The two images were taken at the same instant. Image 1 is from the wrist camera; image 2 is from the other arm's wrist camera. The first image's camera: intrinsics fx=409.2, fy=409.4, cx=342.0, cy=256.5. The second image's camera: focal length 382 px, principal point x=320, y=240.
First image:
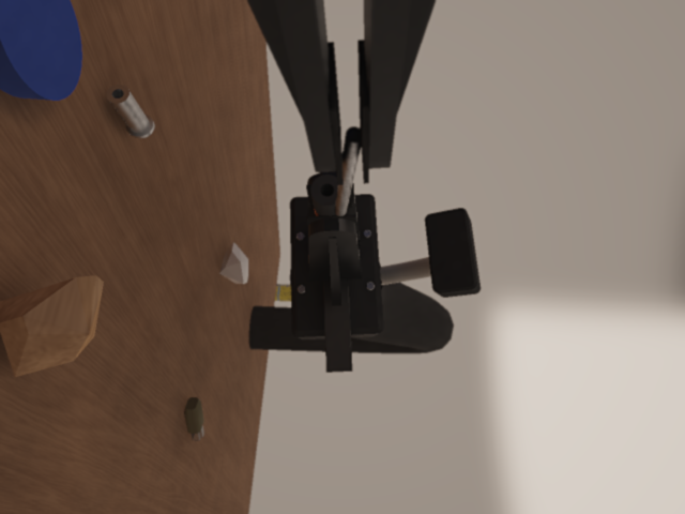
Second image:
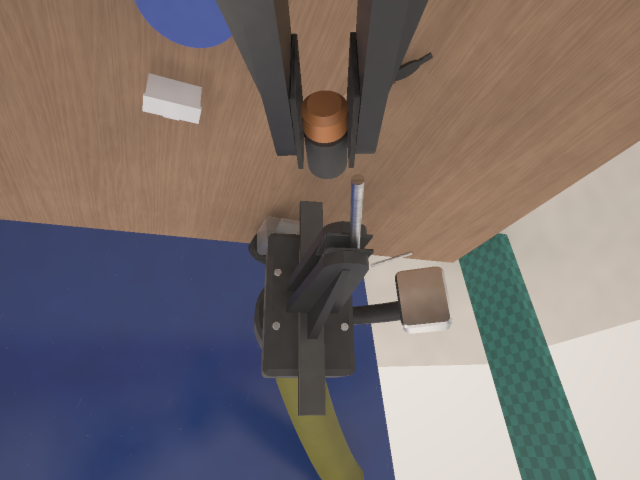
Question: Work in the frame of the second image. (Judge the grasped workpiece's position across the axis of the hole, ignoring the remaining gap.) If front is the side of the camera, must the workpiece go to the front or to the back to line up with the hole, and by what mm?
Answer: To the back, 4.0 mm.
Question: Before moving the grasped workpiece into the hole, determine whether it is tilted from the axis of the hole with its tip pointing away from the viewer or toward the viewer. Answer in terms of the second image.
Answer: Away
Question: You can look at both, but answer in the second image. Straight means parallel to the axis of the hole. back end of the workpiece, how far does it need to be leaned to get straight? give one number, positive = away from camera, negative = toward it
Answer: +3°
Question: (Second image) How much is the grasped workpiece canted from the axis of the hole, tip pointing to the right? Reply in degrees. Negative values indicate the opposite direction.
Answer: 0
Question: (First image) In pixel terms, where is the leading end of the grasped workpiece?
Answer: x=340, y=210
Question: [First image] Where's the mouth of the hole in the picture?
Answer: x=327, y=190
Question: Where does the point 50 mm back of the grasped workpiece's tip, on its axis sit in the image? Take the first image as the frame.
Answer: x=353, y=140
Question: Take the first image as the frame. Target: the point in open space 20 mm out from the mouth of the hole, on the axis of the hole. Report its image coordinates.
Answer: x=325, y=166
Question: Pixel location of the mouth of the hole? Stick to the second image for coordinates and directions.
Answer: x=327, y=162
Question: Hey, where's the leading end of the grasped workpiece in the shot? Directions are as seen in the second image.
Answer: x=357, y=179
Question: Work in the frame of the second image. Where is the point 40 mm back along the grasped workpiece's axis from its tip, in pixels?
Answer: x=354, y=240
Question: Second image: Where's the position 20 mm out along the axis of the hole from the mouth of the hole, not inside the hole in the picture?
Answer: x=329, y=196
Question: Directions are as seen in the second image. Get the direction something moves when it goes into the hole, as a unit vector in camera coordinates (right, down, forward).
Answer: [-0.05, -0.41, -0.91]
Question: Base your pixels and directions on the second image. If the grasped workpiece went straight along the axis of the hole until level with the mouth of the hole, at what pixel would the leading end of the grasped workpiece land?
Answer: x=358, y=173
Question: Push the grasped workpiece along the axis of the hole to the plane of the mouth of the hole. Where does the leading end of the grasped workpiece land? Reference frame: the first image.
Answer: x=340, y=213
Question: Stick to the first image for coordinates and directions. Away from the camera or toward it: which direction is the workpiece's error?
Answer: Toward the camera.
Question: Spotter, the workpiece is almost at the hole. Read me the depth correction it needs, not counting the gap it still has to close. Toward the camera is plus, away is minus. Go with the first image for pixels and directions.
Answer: -8.9 mm
